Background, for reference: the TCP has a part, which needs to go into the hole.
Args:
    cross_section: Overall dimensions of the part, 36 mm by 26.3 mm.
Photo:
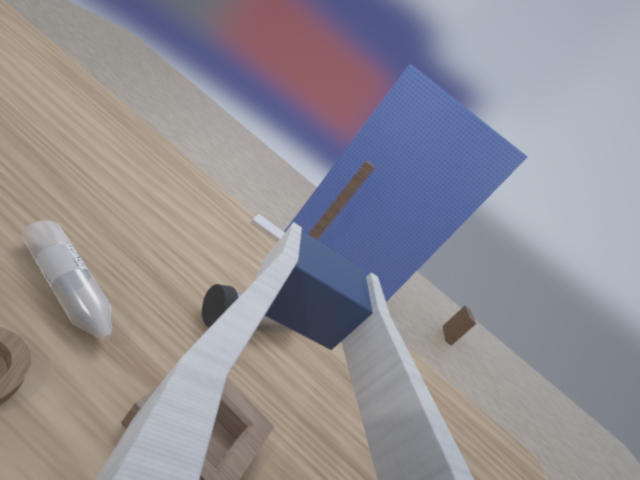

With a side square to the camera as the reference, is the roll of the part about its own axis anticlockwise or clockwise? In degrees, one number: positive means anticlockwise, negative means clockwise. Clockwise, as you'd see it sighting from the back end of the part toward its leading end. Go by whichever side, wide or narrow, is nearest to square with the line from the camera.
25
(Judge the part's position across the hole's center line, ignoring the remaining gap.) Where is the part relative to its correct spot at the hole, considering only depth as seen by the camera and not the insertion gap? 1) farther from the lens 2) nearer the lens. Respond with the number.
1
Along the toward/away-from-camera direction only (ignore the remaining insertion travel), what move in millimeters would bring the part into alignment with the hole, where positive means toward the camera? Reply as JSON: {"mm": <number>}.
{"mm": 4}
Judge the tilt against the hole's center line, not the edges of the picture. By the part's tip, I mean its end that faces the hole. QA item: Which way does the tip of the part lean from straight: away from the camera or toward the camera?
The tip leans 6° away from the camera.
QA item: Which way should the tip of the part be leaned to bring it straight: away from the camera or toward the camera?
The tip should be leaned 6° toward the camera.
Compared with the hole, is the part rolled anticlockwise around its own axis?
Yes
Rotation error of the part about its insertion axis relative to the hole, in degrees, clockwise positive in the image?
-28
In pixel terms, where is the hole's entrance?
(208, 415)
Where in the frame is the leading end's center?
(296, 308)
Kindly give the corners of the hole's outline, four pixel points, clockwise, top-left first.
(160, 404), (200, 373), (249, 424), (217, 465)
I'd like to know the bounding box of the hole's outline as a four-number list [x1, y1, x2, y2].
[160, 373, 249, 465]
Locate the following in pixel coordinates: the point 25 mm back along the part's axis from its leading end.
(332, 270)
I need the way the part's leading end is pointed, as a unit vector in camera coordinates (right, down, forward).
[-0.60, 0.68, 0.42]
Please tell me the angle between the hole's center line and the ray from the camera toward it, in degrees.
40 deg
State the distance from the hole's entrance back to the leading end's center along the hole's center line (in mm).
73 mm
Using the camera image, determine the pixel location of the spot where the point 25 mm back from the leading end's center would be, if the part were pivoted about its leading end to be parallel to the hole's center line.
(332, 266)
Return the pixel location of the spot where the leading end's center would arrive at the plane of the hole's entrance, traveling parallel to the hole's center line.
(211, 407)
